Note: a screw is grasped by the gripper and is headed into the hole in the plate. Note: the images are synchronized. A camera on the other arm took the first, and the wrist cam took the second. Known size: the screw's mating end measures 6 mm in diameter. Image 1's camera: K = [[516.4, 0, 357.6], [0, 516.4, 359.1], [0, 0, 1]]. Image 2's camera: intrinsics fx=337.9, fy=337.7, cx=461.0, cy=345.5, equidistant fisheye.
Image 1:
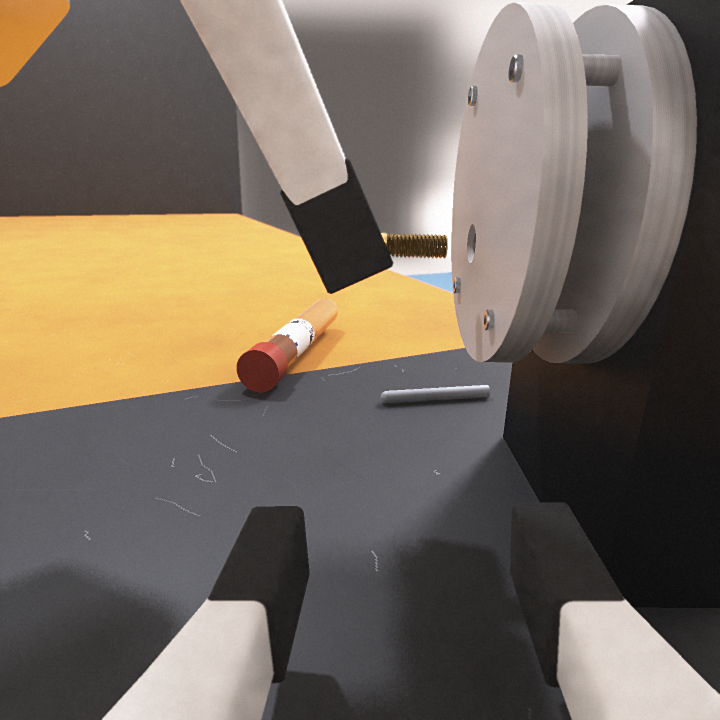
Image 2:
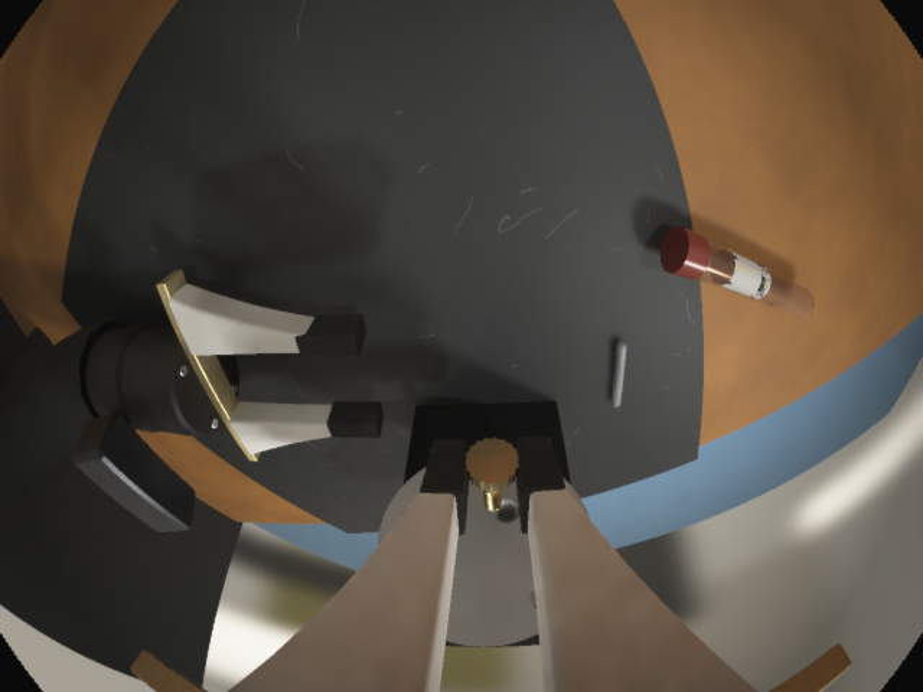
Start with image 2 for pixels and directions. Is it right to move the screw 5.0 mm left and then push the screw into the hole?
Not yet. That move goes the wrong way. Shift the screw 5.0 mm right. Then push it straight in.

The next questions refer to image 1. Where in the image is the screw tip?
(445, 246)

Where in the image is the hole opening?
(471, 243)

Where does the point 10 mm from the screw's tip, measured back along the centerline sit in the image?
(404, 245)

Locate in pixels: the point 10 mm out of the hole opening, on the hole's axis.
(431, 242)

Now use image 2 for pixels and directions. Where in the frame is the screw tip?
(492, 503)

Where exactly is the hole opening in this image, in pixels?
(506, 511)

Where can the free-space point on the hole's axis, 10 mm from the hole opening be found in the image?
(507, 500)

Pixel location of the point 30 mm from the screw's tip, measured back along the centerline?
(492, 460)

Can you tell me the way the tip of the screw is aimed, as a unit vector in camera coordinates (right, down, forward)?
[0.08, 0.76, 0.65]

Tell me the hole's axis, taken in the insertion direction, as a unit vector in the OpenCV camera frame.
[0.08, 0.76, 0.65]

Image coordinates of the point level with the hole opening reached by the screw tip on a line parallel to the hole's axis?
(492, 511)

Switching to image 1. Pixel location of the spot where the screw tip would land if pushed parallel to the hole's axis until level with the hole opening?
(475, 247)
